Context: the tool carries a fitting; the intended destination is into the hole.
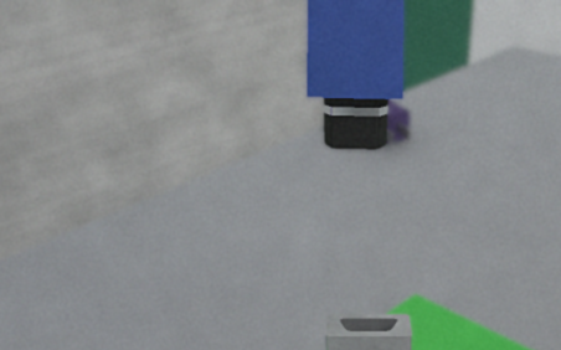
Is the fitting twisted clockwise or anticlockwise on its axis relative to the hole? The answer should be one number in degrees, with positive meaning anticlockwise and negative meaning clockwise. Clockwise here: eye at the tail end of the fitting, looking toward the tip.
0
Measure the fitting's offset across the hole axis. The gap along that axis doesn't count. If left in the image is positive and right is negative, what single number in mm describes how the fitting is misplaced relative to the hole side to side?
+1.5 mm
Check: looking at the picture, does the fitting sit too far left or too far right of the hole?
Too far left
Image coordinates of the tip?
(355, 147)
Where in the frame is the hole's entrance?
(368, 324)
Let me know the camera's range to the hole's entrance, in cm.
8.4 cm
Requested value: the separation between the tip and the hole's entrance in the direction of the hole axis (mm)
21.4
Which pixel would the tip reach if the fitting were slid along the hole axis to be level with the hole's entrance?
(356, 325)
